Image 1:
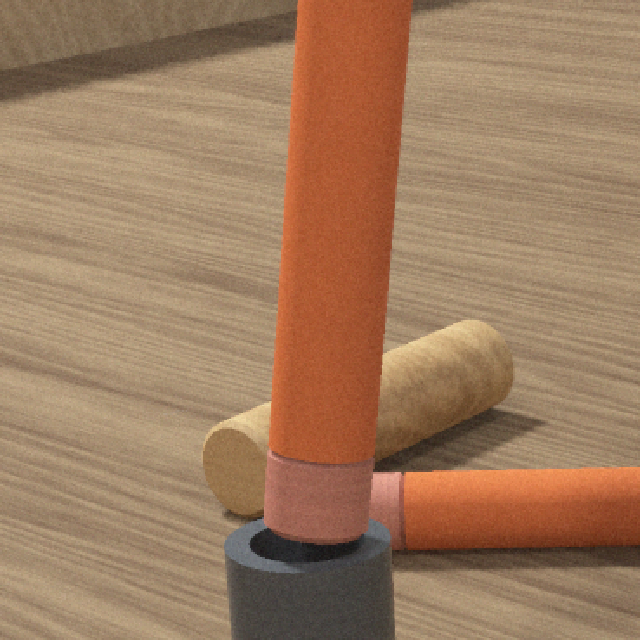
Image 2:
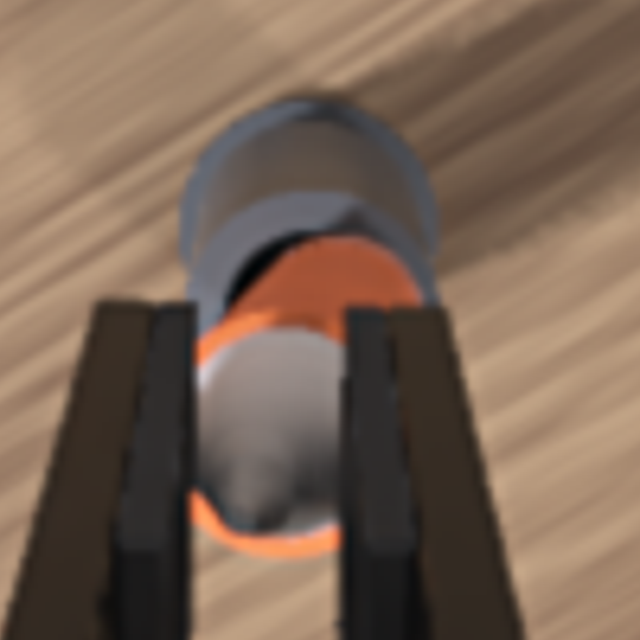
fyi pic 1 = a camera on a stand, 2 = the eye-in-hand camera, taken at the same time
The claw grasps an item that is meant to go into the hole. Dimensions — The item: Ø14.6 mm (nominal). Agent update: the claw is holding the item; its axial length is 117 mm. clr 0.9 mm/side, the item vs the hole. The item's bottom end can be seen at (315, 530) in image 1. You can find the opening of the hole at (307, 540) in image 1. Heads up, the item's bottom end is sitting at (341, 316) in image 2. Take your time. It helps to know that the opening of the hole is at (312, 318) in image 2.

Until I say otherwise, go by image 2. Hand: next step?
Swing the item's tail end 4 degrees right and 8 degrees down in the image, pivoting on its leading end. Move the item 2.6 mm left and 0.7 mm down in the image. Then slide it straight in.

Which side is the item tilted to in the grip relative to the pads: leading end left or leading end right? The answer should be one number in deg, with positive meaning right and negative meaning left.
4

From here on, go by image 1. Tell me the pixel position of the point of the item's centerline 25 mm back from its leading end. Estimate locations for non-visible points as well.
(328, 354)

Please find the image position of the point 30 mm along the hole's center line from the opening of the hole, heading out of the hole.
(294, 334)

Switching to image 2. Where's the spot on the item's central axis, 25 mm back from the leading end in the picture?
(329, 342)

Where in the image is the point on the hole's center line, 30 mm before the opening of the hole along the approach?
(316, 403)

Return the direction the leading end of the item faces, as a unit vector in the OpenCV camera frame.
[0.07, -0.04, 1.00]

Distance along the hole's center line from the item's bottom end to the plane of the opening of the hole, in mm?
2.4 mm

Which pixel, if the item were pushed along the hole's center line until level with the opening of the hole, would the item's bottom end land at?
(341, 310)

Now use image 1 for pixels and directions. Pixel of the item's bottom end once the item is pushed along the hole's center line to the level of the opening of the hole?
(316, 546)
